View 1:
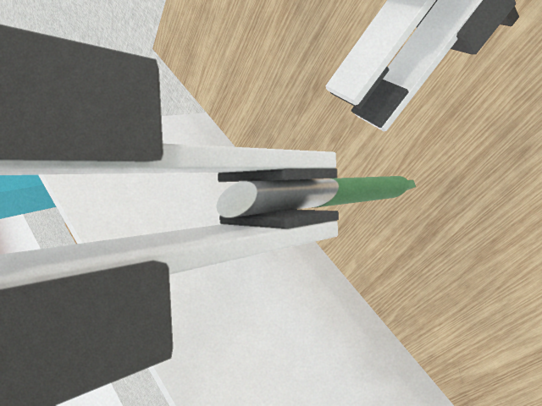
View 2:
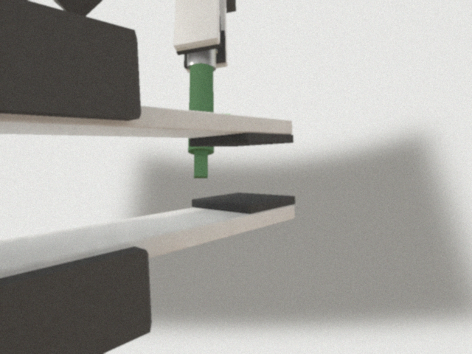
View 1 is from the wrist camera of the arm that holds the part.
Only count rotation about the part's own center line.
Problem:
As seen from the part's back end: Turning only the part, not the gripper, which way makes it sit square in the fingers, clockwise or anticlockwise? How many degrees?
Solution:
20° clockwise
